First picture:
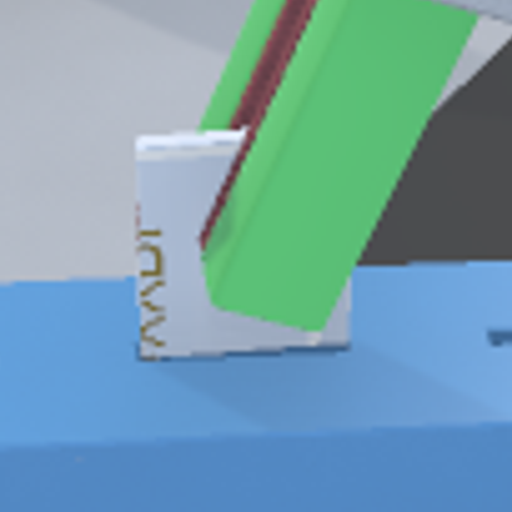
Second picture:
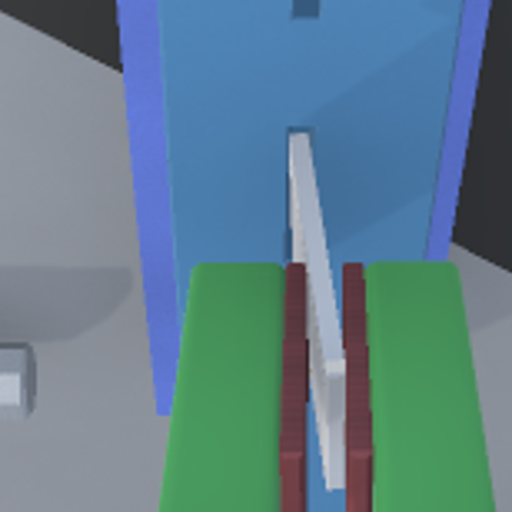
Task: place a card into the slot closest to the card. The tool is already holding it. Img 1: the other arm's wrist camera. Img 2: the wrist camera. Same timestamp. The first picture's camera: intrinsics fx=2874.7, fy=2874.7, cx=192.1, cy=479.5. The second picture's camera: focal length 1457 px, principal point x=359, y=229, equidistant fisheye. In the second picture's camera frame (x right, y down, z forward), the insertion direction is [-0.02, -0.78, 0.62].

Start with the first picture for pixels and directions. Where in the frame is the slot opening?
x=243, y=348
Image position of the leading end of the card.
x=244, y=345
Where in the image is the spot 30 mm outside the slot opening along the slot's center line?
x=243, y=130
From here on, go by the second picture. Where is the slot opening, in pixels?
x=299, y=198
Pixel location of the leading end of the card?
x=299, y=200
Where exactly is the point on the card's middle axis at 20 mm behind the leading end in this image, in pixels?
x=321, y=341
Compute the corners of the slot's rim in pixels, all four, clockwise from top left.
x=290, y=128, x=314, y=128, x=307, y=262, x=286, y=261
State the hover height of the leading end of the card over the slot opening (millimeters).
0
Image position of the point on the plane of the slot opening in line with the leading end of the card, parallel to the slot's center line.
x=299, y=198
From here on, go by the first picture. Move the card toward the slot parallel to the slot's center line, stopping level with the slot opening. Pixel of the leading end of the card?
x=244, y=348
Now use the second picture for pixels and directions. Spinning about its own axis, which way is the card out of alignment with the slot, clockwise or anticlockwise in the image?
It's out anticlockwise.
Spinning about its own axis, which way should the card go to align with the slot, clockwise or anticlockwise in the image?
It should go clockwise.
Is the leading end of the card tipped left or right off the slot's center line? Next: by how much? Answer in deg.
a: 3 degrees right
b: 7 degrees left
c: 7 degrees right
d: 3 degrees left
b
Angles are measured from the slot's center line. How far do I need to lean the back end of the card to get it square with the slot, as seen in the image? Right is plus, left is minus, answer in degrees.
-7°
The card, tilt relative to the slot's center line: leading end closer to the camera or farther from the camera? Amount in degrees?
1 degree closer
